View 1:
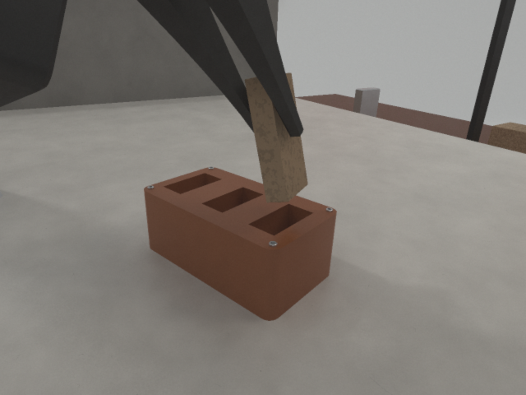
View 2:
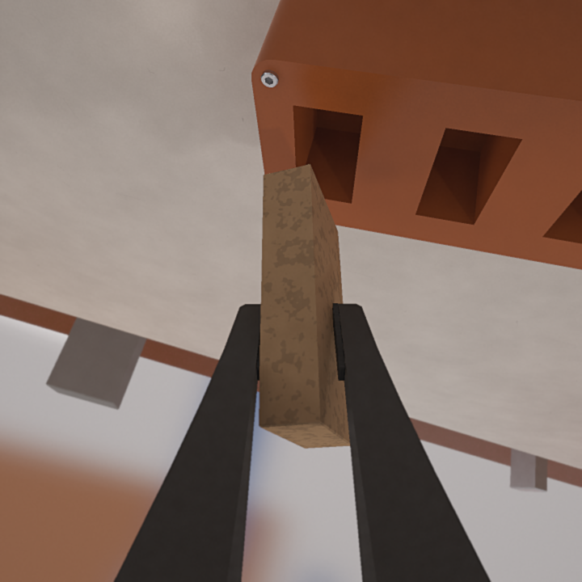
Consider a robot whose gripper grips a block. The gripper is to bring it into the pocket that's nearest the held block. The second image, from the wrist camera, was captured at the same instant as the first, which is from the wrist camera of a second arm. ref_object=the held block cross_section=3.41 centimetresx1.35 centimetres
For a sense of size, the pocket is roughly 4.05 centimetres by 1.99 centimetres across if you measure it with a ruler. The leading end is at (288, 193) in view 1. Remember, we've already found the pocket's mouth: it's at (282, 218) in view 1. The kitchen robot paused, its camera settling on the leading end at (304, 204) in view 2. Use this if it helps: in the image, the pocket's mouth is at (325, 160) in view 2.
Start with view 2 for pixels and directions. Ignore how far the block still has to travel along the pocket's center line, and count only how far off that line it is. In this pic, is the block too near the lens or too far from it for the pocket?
Too far
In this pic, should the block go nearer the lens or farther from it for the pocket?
Nearer
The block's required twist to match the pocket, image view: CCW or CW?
CW
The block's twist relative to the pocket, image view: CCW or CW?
CCW
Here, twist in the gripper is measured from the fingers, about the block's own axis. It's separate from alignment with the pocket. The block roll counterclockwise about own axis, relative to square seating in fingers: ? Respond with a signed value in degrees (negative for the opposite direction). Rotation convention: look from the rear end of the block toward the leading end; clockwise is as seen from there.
16.7
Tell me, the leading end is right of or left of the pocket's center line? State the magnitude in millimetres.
left, 2.8 mm
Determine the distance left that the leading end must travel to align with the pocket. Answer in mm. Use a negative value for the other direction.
-2.8
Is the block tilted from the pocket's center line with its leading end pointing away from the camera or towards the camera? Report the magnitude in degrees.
away, 3.6°
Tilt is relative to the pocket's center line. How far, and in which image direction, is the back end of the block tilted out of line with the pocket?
14.1° to the right
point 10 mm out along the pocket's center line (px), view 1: (282, 203)
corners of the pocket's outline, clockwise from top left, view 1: (248, 224), (288, 203), (313, 212), (274, 235)
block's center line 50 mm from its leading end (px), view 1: (274, 109)
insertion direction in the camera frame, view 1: [-0.03, 0.92, 0.40]
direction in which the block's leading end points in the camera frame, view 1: [0.17, 0.95, 0.25]
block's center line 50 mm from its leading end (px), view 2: (308, 363)
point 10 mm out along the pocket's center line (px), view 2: (318, 184)
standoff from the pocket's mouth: 17.6 mm
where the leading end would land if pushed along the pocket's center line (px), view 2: (316, 160)
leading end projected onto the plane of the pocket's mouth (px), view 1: (286, 219)
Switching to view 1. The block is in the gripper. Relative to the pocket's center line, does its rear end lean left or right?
left
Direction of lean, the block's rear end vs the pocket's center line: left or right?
left
